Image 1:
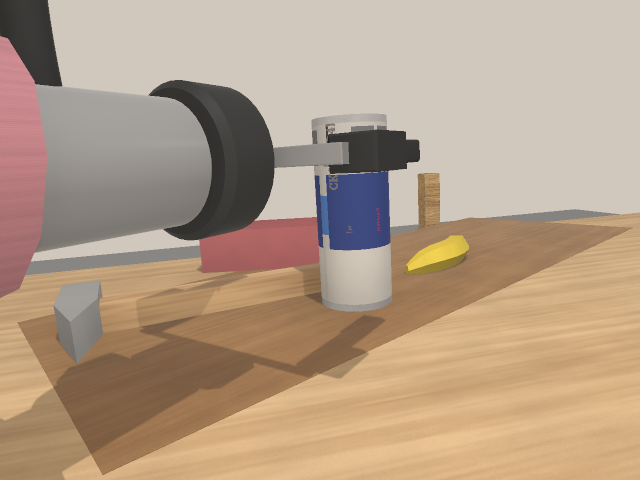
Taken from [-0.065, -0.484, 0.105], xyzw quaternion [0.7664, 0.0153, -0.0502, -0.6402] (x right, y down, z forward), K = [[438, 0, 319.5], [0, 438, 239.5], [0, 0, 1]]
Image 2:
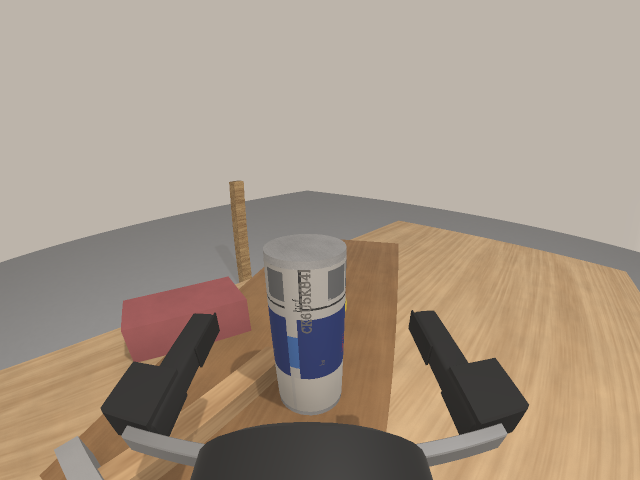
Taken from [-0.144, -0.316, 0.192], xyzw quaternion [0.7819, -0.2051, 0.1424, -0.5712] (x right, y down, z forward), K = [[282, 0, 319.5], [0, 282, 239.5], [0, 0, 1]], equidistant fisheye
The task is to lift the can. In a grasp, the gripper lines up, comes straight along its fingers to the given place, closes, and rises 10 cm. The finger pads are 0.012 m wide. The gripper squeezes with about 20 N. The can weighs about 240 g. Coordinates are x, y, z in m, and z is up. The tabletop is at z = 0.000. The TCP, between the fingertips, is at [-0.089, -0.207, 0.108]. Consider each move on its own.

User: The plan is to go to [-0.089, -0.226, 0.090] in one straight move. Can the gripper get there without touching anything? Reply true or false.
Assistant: true

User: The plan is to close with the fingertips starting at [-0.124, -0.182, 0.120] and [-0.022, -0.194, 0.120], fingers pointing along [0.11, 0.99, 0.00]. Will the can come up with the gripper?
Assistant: No

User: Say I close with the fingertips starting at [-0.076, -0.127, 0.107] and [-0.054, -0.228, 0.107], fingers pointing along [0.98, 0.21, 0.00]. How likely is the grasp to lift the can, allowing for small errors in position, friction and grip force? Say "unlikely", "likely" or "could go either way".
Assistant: likely

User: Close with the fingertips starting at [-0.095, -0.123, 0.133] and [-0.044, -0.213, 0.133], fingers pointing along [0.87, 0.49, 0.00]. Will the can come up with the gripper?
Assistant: Yes.

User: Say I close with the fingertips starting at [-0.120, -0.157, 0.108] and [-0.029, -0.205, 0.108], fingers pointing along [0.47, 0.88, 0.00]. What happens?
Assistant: It slips out as the fingers close.

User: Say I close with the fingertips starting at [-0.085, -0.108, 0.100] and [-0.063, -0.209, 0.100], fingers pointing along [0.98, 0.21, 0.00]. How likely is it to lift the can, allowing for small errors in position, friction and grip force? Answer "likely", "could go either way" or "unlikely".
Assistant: likely
